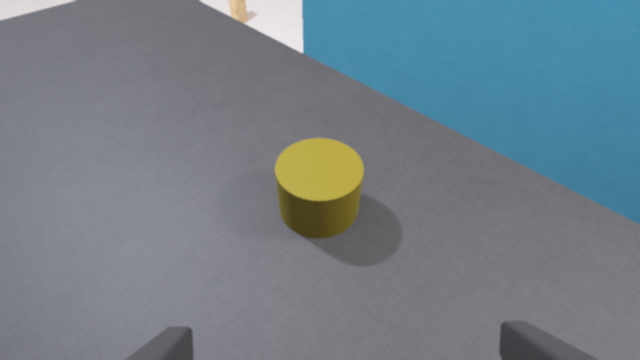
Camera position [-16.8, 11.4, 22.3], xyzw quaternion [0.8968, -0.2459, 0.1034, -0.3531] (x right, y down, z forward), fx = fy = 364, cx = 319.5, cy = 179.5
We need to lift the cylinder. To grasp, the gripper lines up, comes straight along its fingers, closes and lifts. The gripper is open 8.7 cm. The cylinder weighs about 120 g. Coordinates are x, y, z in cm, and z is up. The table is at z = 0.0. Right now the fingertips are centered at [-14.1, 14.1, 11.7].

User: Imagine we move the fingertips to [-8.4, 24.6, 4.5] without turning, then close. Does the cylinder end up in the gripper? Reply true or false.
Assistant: false
